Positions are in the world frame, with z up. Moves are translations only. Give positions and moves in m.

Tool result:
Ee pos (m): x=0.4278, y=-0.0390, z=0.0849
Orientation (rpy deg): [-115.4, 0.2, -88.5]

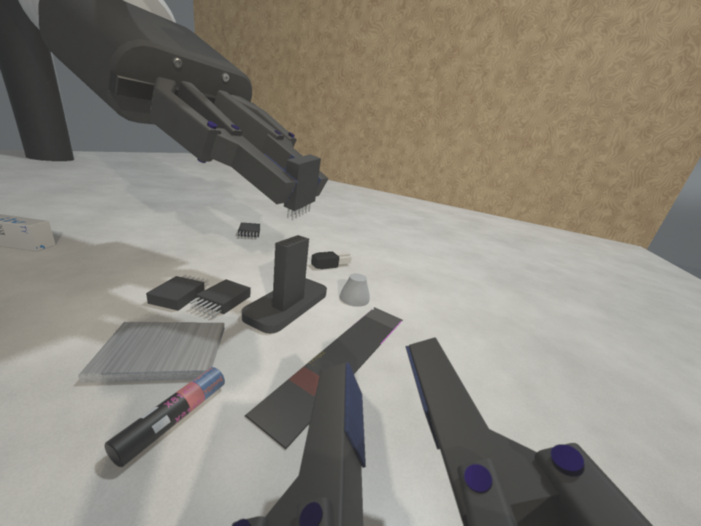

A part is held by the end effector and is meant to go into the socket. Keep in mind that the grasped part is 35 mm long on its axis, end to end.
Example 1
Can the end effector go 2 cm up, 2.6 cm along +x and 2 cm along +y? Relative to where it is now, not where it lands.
x=0.0260, y=0.0200, z=0.0200
